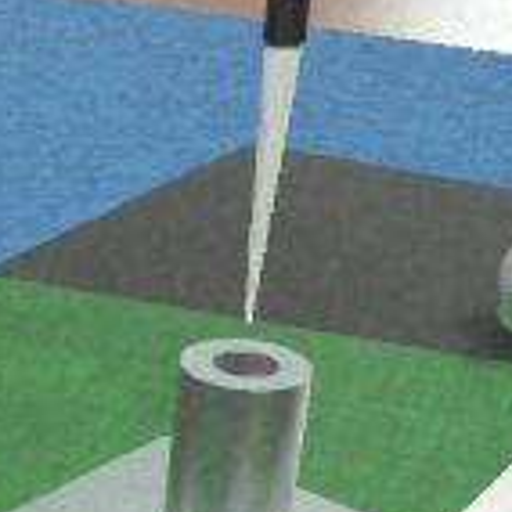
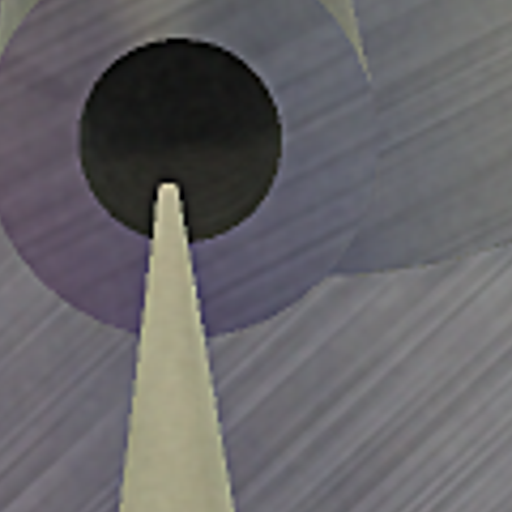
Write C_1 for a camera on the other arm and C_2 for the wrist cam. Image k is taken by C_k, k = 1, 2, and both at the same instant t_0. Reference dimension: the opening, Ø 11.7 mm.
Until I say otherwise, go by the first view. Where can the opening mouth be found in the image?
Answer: [245, 363]
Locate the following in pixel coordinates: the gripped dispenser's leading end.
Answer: [247, 321]
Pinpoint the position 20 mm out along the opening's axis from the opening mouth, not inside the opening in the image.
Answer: [260, 253]
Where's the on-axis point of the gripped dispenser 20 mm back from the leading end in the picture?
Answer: [262, 208]
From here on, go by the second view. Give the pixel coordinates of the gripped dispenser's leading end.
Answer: [168, 193]
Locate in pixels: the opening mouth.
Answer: [180, 140]
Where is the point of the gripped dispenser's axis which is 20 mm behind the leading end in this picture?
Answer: [172, 342]
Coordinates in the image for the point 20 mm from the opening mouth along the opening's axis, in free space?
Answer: [184, 275]
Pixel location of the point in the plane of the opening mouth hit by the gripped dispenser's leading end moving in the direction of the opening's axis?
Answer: [167, 144]
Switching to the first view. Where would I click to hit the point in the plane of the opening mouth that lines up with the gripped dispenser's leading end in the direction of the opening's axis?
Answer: [242, 362]
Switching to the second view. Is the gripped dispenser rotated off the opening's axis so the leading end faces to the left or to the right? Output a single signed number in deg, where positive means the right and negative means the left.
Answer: 0
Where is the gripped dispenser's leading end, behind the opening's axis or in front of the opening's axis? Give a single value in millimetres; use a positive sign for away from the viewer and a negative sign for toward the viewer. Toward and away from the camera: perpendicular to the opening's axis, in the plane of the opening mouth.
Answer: 0.2
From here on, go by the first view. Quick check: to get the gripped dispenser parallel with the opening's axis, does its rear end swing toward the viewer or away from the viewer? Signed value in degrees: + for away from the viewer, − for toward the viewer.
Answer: 0
